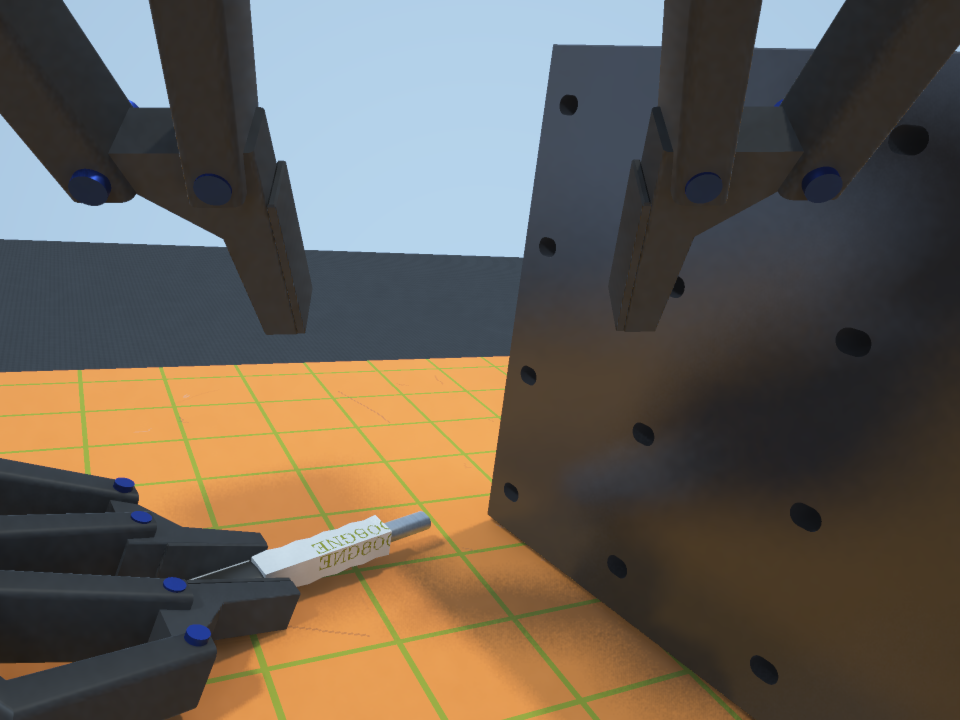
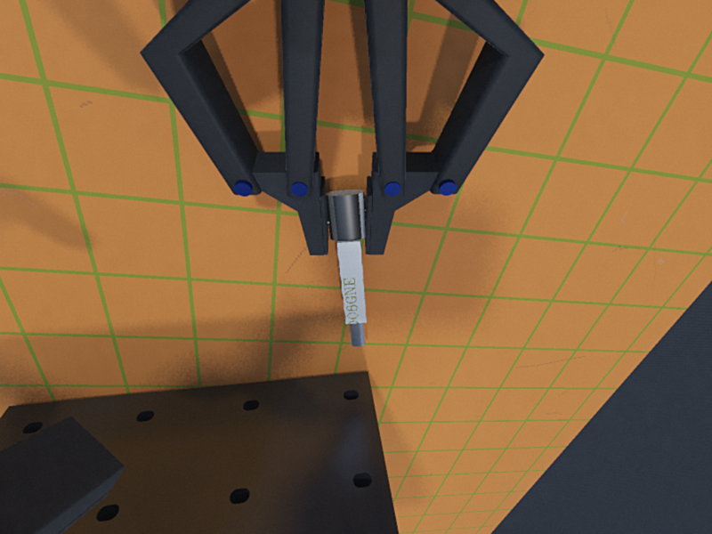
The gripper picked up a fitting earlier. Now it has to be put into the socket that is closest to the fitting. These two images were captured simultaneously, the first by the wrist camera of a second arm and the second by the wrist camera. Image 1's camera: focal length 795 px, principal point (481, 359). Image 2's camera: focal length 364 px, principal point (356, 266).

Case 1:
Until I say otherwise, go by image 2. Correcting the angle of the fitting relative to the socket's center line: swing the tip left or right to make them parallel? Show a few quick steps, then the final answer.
Tip at (358, 343)
50 mm back along its center line: (348, 235)
If it were straight, that would be at (359, 238)
The difference has a component of 11.6 px left
At about 2.97 px/mm, that's 11.6 / 2.97 = 3.9 mm
Its tail end leans asin(3.9 / 50) = 4° that way, so its tip points right
Answer: left

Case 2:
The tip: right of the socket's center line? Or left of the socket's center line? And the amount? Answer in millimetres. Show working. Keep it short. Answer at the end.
Tip at (358, 343), socket at (351, 394)
Gap along the axis ≈ 27.0 mm
Pushed straight in, it lands at (357, 385)
Its miss has a component of 6.6 px right
Scale that way ≈ 2.23 px/mm
Offset = 6.6 / 2.23 = 3.0 mm
Answer: right, 3.0 mm

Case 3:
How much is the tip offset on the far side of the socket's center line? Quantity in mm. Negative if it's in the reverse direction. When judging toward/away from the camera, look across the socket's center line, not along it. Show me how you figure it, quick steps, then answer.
Image 2: tip at (358, 343), socket at (351, 394)
Image 1: tip at (424, 519), socket at (511, 492)
Let g be the gap along the axis, d the offset away from image 2's camera, and s the offset to the right in image 2
s ≈ 2.9 mm
In image 2 it looks 20.1 mm out along the axis: 0.59 g + 0.81 d - 0.01 s = 20.1
In image 1 it looks 2.1 mm across the axis (down is positive): 0.76 d - 0.65 s = 2.1
Solving: g = 26.9 mm, d = 5.2 mm
Answer: 5.2

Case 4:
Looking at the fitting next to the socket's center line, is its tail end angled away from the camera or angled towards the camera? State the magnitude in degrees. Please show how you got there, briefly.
Tip at (358, 343)
50 mm back along its center line: (348, 235)
If it were straight, that would be at (359, 238)
The difference has a component of 3.0 px away from the camera
At about 1.49 px/mm, that's 3.0 / 1.49 = 2.0 mm
Its tail end leans asin(2.0 / 50) = 2° that way, so its tip points towards the camera
Answer: away, 2 degrees

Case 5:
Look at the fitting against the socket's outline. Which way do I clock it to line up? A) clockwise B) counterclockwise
B
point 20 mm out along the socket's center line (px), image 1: (454, 505)
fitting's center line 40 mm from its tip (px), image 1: (293, 565)
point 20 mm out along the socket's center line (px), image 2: (351, 364)
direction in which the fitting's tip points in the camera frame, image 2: [0.07, 0.84, 0.53]
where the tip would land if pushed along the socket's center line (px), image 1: (501, 501)

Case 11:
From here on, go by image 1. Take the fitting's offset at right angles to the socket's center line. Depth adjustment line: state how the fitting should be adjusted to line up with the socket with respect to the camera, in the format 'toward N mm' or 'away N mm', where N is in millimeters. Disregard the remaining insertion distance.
toward 5.7 mm

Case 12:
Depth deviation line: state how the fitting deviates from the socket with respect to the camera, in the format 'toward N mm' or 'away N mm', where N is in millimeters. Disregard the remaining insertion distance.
away 5.7 mm

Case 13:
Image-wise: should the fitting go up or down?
Up

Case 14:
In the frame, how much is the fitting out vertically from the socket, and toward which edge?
2.0 mm, toward the bottom edge
